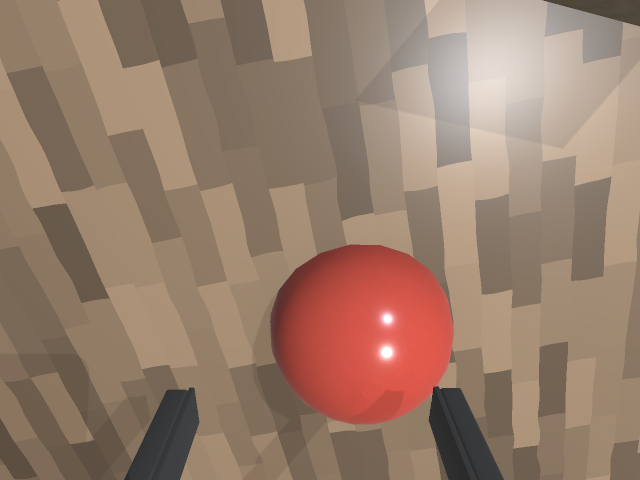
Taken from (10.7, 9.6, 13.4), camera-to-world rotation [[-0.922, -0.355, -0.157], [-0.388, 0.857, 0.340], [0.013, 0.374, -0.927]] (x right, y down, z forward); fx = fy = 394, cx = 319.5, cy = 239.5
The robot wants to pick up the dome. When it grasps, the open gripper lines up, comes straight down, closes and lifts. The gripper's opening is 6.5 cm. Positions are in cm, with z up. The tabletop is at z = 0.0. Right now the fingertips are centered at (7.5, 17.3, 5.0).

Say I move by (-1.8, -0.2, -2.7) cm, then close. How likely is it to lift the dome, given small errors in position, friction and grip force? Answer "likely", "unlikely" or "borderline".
unlikely

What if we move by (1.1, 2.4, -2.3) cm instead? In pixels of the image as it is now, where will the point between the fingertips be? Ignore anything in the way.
(258, 394)
